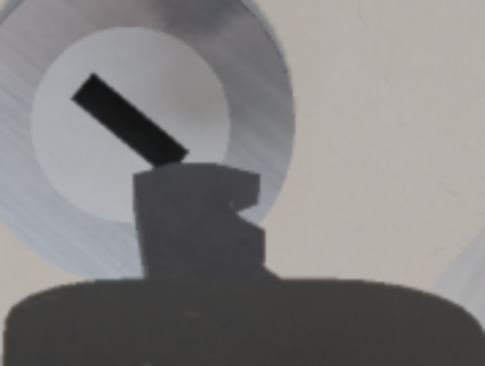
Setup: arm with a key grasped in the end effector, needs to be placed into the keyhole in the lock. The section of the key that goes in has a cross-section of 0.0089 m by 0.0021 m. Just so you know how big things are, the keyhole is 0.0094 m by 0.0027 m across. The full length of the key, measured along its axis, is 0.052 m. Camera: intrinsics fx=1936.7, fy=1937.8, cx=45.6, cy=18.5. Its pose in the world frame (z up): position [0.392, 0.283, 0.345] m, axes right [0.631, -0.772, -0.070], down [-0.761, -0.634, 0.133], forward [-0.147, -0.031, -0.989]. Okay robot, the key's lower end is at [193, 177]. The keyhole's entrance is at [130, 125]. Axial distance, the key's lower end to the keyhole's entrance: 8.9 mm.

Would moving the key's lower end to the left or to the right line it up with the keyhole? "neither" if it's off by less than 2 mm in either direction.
left

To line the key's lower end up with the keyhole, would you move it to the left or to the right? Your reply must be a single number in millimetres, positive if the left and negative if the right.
5

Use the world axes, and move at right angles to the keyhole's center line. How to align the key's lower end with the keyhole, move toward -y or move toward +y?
+y

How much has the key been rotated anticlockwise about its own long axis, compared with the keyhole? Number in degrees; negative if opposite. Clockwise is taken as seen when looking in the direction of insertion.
39

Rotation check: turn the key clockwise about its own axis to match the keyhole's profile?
yes

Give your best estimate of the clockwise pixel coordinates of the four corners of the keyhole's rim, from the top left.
[92, 71], [190, 151], [167, 178], [70, 98]

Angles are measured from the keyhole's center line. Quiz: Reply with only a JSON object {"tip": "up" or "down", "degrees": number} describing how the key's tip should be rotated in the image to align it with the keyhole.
{"tip": "down", "degrees": 3}

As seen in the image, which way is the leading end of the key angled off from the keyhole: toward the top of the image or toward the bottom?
top

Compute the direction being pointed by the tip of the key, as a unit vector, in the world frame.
[0.00, 0.09, -1.00]

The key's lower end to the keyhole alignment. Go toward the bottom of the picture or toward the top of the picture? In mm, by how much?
up, 2 mm

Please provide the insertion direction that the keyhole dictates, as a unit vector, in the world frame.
[0.00, 0.00, -1.00]

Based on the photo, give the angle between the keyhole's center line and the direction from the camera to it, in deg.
11 degrees

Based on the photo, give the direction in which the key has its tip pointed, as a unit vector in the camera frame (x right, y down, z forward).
[0.00, -0.19, 0.98]

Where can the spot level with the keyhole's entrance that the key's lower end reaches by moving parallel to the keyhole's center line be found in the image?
[192, 151]

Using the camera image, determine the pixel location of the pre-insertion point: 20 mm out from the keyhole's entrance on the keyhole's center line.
[121, 183]

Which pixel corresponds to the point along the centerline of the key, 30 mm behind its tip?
[234, 326]

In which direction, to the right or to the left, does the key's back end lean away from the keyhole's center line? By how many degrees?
right, 4 degrees

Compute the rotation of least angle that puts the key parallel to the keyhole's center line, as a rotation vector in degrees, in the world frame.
[-5, 0, 0]
